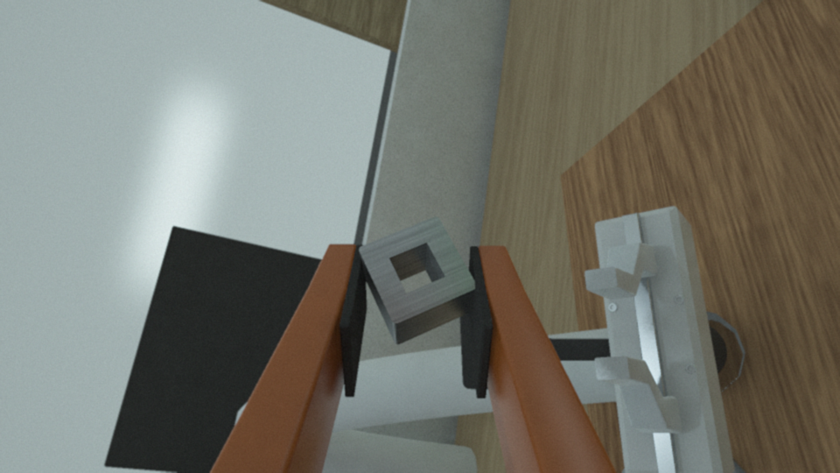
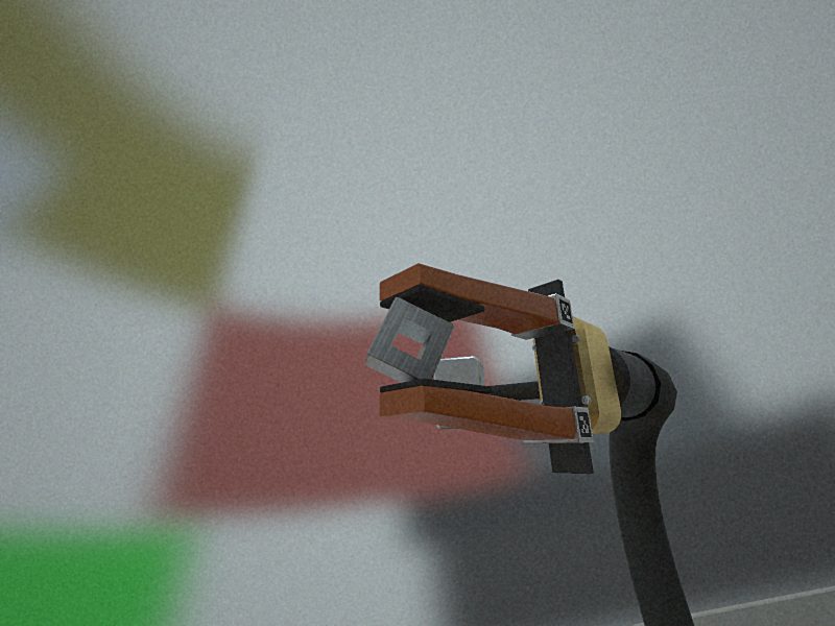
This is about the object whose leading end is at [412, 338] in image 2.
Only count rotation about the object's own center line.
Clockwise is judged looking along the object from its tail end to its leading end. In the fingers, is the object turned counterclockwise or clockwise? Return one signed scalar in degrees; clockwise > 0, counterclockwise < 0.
-26

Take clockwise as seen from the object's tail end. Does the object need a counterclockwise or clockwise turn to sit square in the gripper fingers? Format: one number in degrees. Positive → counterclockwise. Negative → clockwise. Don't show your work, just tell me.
-26
